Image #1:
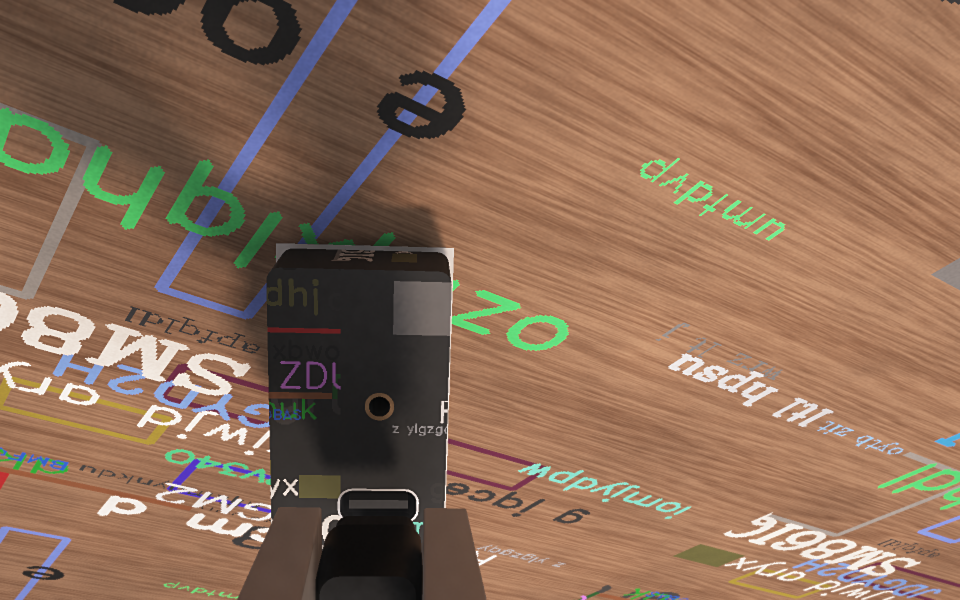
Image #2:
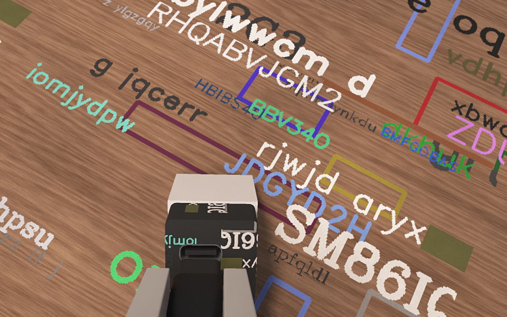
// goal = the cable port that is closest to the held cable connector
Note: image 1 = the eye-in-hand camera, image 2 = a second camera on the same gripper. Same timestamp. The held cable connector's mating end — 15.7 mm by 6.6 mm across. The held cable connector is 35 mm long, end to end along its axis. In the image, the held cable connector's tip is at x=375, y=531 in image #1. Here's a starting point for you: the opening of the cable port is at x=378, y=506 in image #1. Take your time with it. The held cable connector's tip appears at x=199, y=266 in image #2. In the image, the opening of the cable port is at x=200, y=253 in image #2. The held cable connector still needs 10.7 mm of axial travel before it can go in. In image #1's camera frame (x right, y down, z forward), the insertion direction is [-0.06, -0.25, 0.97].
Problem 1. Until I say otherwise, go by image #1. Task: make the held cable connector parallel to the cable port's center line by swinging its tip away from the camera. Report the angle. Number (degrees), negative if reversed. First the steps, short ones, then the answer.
If it were straight, the held cable connector would be seen about 29° from end-on
It's seen about 20° from end-on
Its back end leans 29 - 20 = 9° toward the camera, so its tip points away from the camera
=> -9
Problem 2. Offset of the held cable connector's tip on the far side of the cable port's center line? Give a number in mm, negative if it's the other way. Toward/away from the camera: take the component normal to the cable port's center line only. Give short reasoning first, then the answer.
Image #1: tip at x=375, y=531, cable port at x=378, y=506
Image #2: tip at x=199, y=266, cable port at x=200, y=253
Let g be the gap along the axis, d the offset away from image #1's camera, and s the offset to the right in image #1
s ≈ -0.1 mm
In image #1 it looks 5.0 mm out along the axis: 0.46 g + 0.89 d = 5.0
In image #2 it looks 4.6 mm out along the axis: 0.44 g - 0.9 d = 4.6
Solving: g = 10.7 mm, d = 0.1 mm
=> 0.1
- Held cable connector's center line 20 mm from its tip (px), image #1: x=371, y=570
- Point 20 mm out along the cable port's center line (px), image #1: x=373, y=555
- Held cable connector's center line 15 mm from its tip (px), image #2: x=197, y=291
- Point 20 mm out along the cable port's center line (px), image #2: x=198, y=278
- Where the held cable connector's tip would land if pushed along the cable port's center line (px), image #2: x=201, y=253
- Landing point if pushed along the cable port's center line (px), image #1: x=377, y=506
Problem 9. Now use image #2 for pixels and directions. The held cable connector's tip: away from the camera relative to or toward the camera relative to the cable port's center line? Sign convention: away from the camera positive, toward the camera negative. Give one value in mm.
-0.1
